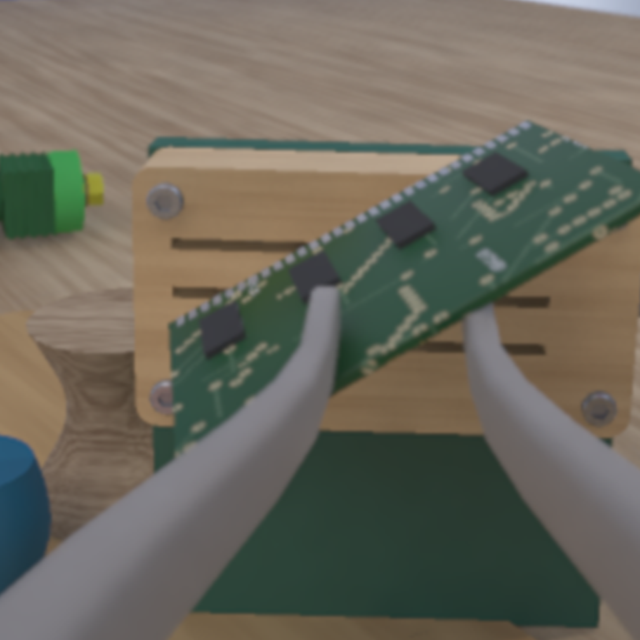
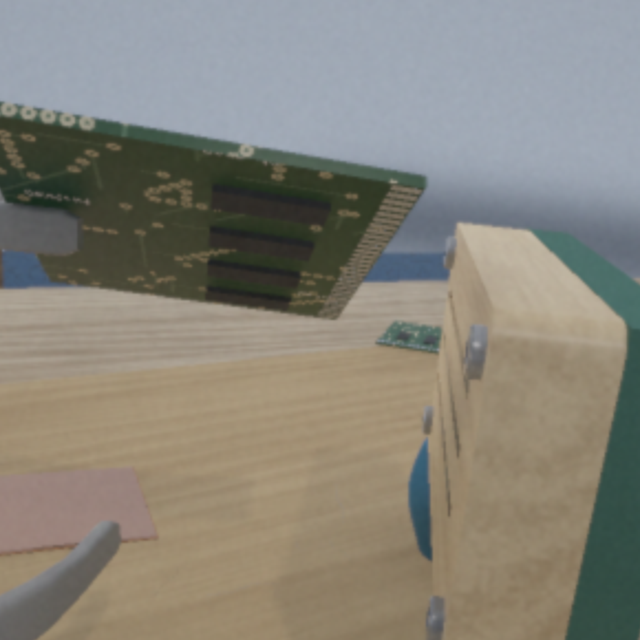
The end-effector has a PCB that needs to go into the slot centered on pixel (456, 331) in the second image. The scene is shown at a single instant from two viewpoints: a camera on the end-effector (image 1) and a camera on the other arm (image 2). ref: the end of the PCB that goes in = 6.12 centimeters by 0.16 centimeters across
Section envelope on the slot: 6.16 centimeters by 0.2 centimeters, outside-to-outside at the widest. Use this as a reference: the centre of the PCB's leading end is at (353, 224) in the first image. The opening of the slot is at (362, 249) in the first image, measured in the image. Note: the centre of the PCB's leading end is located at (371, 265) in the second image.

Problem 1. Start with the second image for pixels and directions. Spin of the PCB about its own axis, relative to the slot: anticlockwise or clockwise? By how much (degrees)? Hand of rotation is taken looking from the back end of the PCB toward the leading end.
29° anticlockwise

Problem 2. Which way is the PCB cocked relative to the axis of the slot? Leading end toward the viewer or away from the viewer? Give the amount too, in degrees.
12° away

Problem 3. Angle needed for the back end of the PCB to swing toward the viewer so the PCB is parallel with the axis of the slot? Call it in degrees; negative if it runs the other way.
-12

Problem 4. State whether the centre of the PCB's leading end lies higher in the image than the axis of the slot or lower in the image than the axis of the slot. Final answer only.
Higher

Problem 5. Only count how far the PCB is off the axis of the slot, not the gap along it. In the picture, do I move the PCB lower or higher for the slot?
Move it lower in the picture.

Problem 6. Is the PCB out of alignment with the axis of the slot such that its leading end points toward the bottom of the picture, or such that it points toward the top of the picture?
Down

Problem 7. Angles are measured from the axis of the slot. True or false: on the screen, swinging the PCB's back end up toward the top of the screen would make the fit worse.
True

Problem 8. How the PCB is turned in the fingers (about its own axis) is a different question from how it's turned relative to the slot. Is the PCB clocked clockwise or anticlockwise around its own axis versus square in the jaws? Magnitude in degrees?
28° anticlockwise
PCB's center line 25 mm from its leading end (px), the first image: (385, 266)
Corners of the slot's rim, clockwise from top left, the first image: (175, 238), (548, 248), (548, 260), (175, 249)
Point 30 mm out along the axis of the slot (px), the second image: (265, 309)
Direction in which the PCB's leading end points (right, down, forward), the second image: [0.97, 0.11, 0.20]
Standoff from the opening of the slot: 14.2 mm
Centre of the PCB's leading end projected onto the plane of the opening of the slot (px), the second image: (464, 275)
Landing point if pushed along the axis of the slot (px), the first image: (356, 198)

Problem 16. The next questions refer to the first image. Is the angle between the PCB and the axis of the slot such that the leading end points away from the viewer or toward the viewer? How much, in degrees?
5° away

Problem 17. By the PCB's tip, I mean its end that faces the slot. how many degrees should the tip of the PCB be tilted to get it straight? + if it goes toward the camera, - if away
+5°
